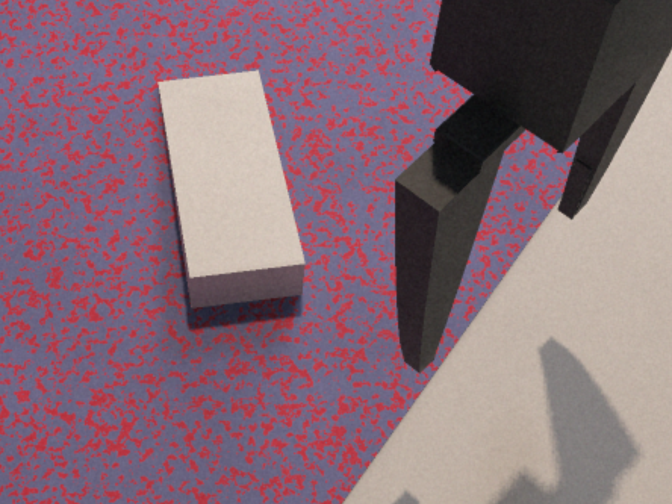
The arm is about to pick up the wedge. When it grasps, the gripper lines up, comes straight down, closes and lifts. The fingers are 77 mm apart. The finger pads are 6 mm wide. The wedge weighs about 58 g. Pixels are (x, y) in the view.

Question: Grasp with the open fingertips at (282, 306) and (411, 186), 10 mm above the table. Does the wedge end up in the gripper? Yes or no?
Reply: No
